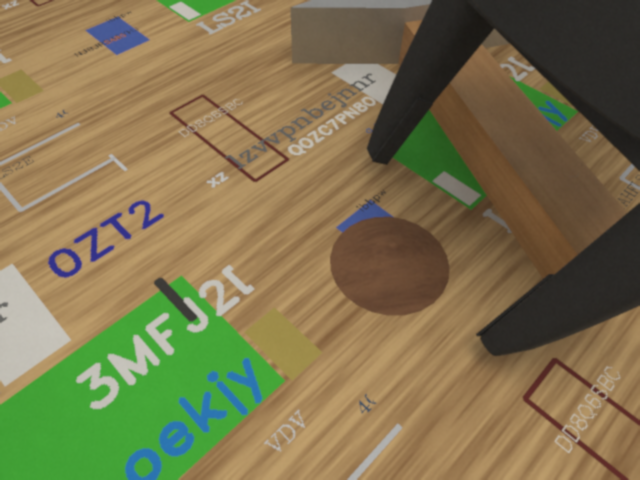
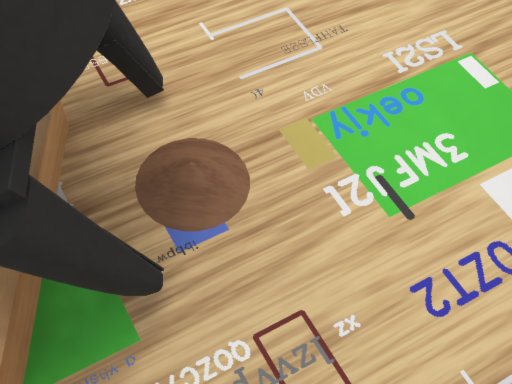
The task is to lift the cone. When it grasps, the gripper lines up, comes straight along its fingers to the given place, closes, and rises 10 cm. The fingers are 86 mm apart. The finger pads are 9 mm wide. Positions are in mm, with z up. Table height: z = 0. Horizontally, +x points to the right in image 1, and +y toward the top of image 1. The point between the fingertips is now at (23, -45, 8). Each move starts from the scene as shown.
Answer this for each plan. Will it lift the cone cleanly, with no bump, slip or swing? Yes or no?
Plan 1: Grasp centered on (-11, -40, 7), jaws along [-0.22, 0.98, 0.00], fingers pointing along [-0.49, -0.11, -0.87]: No
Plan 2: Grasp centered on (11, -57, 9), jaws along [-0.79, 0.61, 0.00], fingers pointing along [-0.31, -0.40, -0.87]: No
